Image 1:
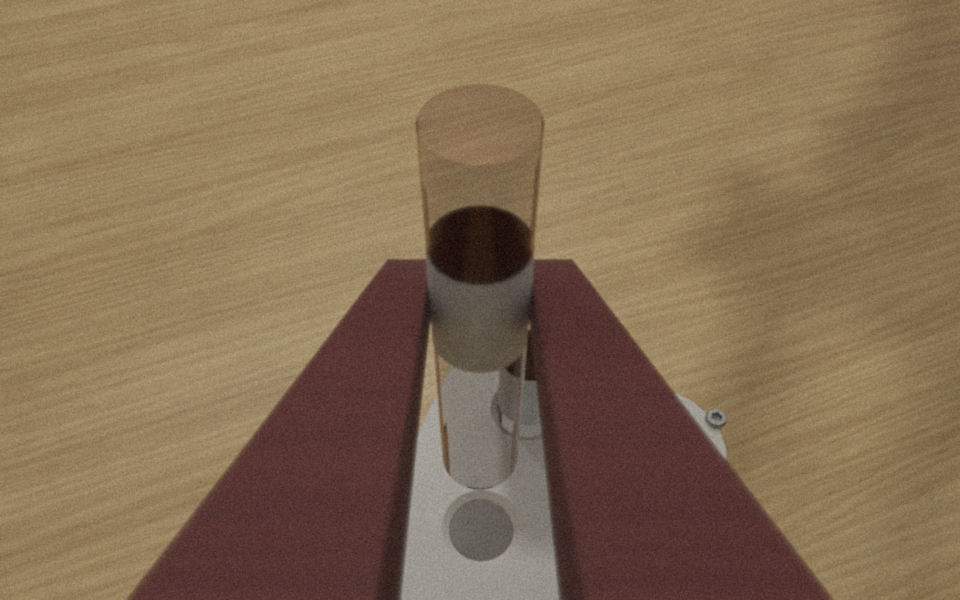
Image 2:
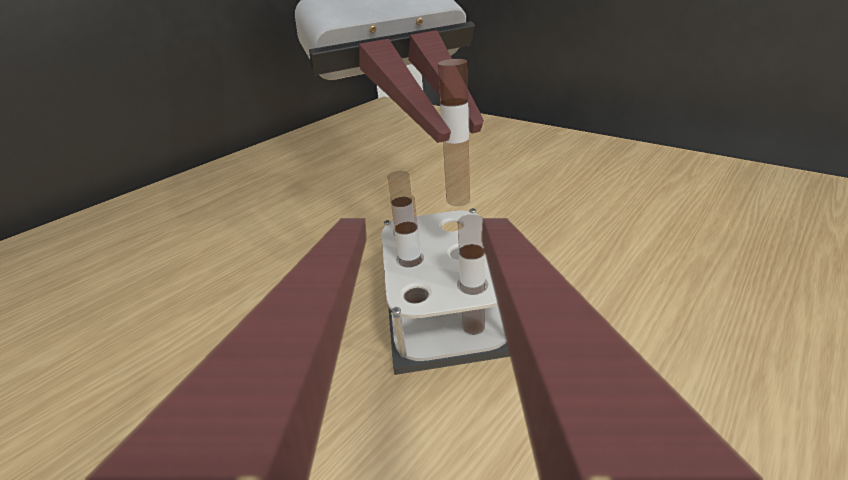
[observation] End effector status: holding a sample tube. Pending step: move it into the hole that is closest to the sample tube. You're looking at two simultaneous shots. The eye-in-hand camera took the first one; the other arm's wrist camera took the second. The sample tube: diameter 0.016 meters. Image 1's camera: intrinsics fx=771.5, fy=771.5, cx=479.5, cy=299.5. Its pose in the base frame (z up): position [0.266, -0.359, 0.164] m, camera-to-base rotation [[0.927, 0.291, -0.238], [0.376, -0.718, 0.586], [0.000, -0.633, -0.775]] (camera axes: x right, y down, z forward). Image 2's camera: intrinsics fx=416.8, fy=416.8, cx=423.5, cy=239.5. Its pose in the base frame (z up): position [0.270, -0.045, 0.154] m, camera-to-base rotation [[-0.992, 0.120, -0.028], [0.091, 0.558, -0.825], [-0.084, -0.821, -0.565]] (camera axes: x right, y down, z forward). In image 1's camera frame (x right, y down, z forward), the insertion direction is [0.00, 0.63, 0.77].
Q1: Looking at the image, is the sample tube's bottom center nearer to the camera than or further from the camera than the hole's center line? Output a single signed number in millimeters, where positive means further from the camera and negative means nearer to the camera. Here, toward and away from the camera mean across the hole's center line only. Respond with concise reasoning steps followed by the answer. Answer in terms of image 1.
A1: Image 1: bottom at (479, 456), hole at (481, 526)
Image 2: bottom at (458, 200), hole at (461, 251)
Let g be the gap along the axis, d the offset away from image 1's camera, and s the offset to the right in image 1
s ≈ -0.4 mm
In image 1 it looks 14.3 mm out along the axis: 0.39 g + 0.92 d = 14.3
In image 2 it looks 33.7 mm out along the axis: 0.81 g - 0.51 d - 0.3 s = 33.7
Solving: g = 40.4 mm, d = -1.6 mm
=> -1.6

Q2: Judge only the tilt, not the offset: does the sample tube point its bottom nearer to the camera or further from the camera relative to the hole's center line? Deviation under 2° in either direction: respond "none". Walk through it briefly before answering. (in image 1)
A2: Bottom at (479, 456)
50 mm back along its center line: (479, 309)
If it were straight, that would be at (479, 309)
The difference has a component of 0.0 px nearer to the camera
At about 4.84 px/mm, that's 0.0 / 4.84 = 0.0 mm
Its top leans asin(0.0 / 50) = 0° that way
=> none
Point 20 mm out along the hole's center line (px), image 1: (481, 492)
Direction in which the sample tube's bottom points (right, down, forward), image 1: [0.00, 0.63, 0.77]
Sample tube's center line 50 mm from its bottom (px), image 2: (455, 128)
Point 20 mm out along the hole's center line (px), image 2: (460, 228)
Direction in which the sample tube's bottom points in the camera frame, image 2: [0.08, 0.82, 0.56]
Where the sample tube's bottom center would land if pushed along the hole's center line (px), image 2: (460, 250)
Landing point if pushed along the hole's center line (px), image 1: (479, 533)

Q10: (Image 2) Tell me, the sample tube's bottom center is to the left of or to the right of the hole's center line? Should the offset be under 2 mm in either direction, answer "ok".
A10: ok
